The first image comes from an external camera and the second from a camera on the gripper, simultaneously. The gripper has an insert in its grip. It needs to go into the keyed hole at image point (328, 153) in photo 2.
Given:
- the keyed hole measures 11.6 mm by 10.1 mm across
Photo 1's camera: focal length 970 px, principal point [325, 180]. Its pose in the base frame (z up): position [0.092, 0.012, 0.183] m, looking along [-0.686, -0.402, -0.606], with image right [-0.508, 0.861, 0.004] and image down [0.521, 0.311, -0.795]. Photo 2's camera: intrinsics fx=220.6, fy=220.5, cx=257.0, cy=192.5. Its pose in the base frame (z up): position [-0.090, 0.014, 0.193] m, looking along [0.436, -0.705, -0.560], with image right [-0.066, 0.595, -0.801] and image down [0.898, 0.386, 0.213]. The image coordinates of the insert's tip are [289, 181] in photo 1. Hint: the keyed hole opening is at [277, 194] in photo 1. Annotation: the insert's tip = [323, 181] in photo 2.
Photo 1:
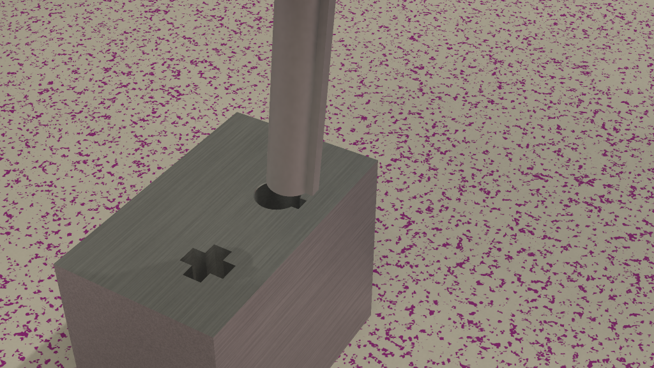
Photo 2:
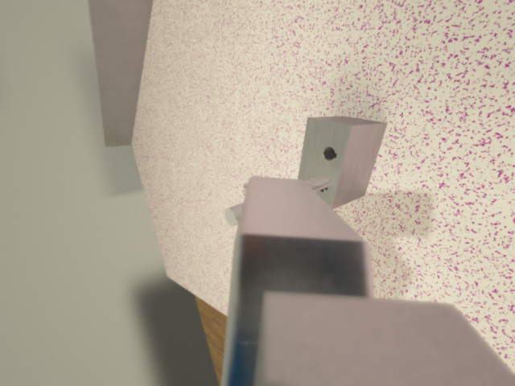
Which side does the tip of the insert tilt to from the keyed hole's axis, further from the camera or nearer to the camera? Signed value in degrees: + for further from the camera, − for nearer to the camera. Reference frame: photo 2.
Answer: 4
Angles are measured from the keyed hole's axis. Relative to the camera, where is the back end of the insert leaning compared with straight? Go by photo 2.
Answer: Toward the camera
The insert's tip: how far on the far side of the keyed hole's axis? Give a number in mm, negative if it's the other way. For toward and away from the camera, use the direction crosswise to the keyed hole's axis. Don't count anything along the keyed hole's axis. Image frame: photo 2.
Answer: -4.1
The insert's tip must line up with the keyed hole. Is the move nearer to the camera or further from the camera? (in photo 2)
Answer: Further
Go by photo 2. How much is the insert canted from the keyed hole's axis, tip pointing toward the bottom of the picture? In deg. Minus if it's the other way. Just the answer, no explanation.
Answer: -3
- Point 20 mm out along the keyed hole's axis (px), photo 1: [274, 119]
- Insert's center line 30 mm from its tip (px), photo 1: [297, 50]
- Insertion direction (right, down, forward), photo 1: [0.00, 0.80, 0.61]
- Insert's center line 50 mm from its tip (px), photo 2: [272, 200]
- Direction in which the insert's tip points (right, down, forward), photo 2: [0.75, -0.25, 0.61]
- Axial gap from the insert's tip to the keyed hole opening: 18.0 mm
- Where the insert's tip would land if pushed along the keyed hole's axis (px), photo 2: [338, 176]
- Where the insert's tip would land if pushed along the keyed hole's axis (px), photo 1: [291, 250]
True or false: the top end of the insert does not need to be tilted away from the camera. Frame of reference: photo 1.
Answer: False
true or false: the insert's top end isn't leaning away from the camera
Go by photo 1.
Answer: true
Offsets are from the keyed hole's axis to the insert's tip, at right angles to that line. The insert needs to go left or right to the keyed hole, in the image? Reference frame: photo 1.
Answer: Left
